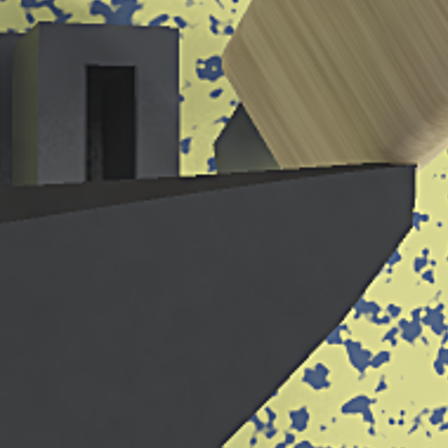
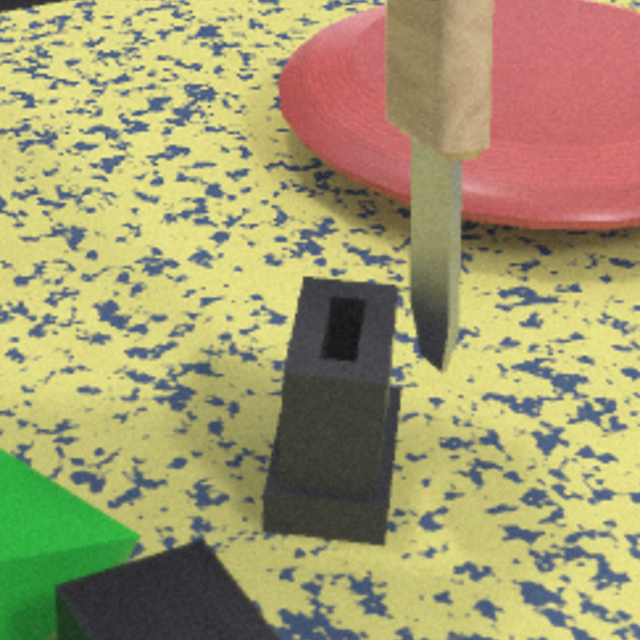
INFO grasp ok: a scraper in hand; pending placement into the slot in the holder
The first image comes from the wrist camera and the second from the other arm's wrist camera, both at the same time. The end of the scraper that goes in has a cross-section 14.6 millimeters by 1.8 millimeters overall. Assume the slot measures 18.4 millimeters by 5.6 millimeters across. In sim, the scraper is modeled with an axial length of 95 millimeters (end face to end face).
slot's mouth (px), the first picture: (111, 138)
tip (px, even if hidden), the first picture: (237, 205)
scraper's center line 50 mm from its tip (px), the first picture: (331, 91)
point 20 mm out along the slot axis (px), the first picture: (147, 123)
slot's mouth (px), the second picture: (343, 327)
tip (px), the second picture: (433, 363)
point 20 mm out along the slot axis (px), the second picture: (350, 219)
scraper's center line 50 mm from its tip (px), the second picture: (437, 46)
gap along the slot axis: 1.0 mm
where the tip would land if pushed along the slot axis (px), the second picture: (432, 368)
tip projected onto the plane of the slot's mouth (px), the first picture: (235, 205)

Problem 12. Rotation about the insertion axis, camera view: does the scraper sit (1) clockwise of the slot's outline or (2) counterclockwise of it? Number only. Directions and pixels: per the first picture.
2

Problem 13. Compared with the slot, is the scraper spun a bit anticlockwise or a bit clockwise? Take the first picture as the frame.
anticlockwise

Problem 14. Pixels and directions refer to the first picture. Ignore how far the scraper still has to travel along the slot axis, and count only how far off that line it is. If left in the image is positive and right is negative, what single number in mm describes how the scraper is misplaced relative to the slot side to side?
-15.3 mm

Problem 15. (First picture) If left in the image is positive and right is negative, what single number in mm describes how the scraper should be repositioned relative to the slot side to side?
+15.3 mm

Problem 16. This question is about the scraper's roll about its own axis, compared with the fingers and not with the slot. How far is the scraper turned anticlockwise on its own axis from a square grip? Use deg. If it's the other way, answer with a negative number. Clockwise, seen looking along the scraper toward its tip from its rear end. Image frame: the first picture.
27

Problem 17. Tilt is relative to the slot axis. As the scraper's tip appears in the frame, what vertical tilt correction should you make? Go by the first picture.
Tip tilted up

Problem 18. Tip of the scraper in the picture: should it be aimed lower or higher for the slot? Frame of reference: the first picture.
higher

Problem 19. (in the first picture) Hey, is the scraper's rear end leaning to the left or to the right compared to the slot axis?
left

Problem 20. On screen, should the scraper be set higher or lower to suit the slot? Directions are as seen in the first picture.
higher

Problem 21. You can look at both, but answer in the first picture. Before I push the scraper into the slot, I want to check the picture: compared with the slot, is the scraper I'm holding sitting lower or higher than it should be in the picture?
lower
